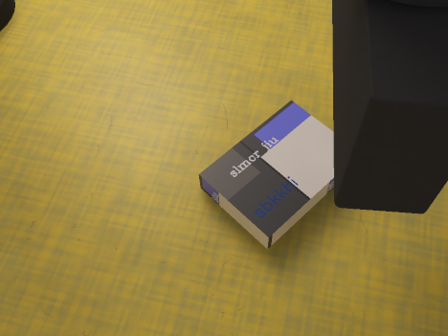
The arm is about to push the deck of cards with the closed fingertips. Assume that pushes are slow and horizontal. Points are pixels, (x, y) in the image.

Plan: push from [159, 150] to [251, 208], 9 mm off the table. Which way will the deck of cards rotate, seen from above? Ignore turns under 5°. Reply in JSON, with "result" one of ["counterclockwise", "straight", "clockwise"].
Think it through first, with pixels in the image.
In the image, it goes mostly right.
The center of mass is at [280, 170].
The push's line passes below the center of mass.
Pushing right, below the center of mass, turns it counterclockwise.
Answer: {"result": "counterclockwise"}
